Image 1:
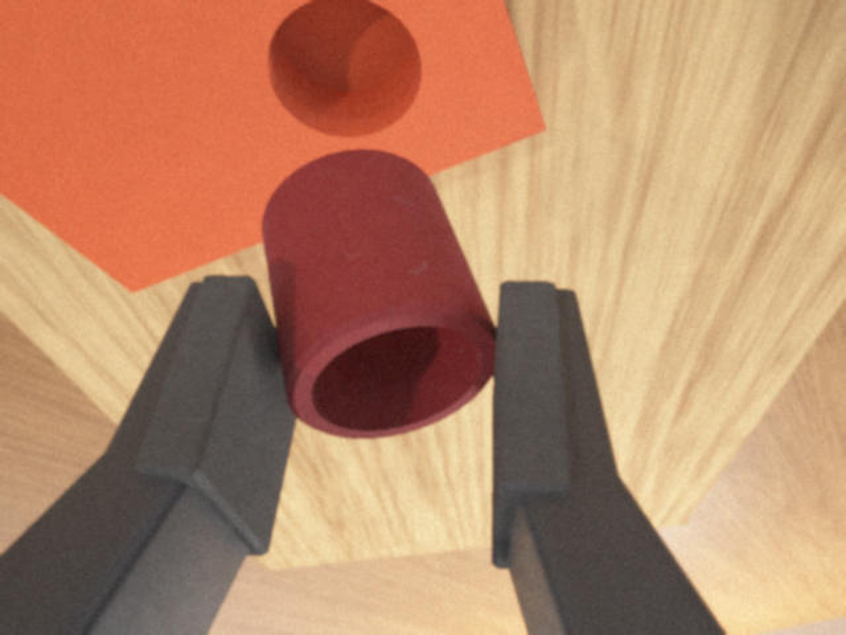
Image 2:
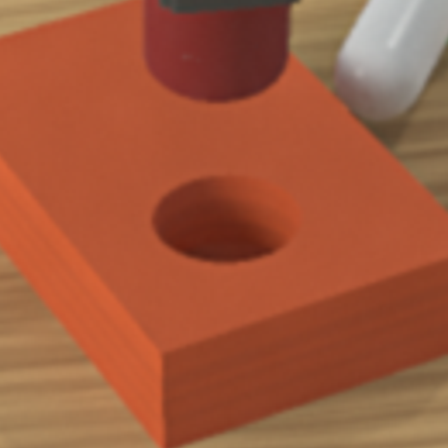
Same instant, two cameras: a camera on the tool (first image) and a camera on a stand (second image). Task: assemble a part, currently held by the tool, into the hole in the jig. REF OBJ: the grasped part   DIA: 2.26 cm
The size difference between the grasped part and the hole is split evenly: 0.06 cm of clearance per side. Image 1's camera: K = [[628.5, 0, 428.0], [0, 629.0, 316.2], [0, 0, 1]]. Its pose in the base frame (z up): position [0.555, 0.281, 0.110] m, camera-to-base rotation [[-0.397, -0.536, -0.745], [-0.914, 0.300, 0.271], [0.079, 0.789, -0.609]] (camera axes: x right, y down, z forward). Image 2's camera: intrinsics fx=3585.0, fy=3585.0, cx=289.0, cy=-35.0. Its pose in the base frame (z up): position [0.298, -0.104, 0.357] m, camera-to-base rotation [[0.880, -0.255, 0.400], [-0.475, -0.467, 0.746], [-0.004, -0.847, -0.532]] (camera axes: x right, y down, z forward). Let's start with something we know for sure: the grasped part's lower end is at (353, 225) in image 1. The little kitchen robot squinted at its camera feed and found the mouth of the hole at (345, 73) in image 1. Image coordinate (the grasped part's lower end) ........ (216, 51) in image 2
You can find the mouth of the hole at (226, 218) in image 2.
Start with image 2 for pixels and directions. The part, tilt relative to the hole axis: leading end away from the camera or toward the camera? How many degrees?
Away, 11 deg
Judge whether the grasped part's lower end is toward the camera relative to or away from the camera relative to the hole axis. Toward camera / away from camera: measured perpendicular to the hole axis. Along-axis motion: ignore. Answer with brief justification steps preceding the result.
Image 2: leading end at (216, 51), hole at (226, 218)
Image 1: leading end at (353, 225), hole at (345, 73)
Let g be the gap along the axis, d the offset away from image 2's camera, and s the offset to the right in image 2
s ≈ -1.2 mm
In image 2 it looks 25.7 mm out along the axis: 0.81 g + 0.59 d = 25.7
In image 1 it looks 1.1 mm across the axis (right is positive): -1.0 d - 0.05 s = 1.1
Solving: g = 32.5 mm, d = -1.0 mm
Answer: Toward
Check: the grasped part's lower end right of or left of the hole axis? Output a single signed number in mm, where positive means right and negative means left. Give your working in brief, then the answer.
Leading end at (216, 51), hole at (226, 218)
Gap along the axis ≈ 32.5 mm
Pushed straight in, it lands at (219, 222)
Its miss has a component of 7.8 px left
Scale that way ≈ 6.29 px/mm
Offset = 7.8 / 6.29 = 1.2 mm
Answer: -1.2
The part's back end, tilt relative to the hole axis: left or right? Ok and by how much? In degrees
Right, 2 deg
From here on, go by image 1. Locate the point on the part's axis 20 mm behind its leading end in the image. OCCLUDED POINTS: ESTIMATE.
(389, 349)
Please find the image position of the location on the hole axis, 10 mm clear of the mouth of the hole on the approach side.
(345, 111)
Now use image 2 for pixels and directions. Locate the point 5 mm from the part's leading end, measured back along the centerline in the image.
(217, 27)
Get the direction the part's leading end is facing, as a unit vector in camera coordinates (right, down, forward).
[-0.04, 0.73, 0.68]
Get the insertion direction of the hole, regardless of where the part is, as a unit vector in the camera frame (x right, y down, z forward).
[0.00, 0.85, 0.53]
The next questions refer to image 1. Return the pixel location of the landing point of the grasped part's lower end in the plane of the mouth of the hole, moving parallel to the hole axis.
(352, 80)
